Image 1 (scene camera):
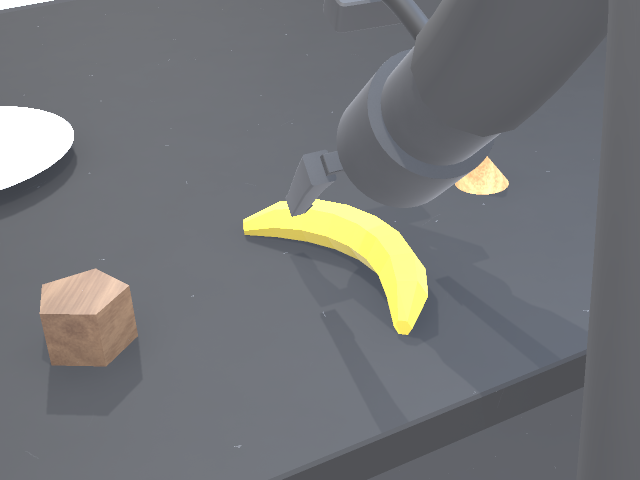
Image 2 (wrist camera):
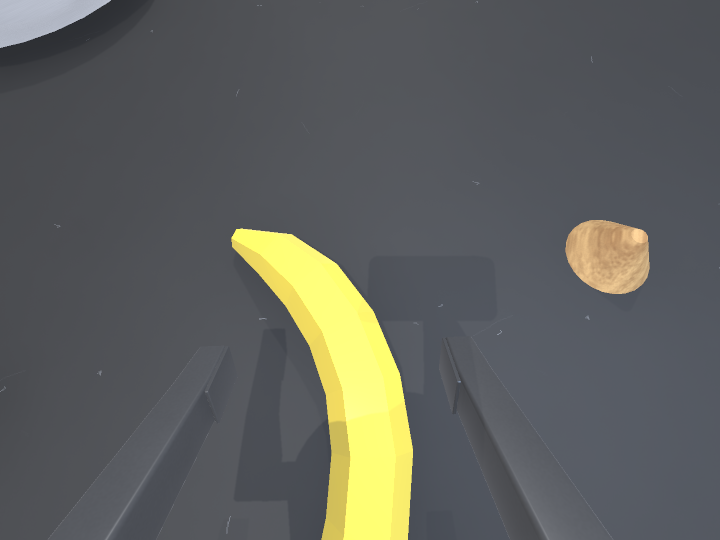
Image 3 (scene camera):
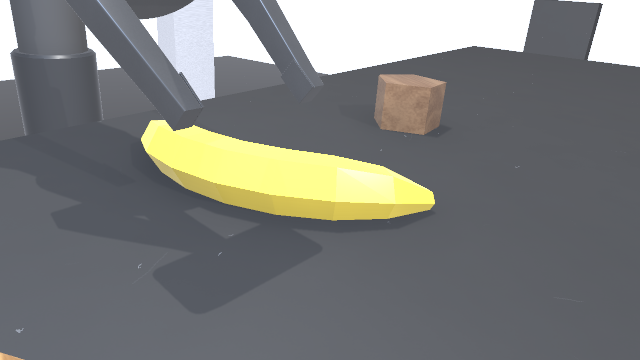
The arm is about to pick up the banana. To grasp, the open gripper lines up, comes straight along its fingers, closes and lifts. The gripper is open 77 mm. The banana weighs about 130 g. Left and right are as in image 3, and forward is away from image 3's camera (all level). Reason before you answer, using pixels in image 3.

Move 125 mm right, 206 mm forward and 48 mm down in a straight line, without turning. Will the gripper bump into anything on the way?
Path of the gripper's tip: (258, 105) to (411, 111)
Height above the table: 53 mm to 5 mm
After 129 mm, a finger hits the pentagonal block at (386, 82).
Answer: Yes.
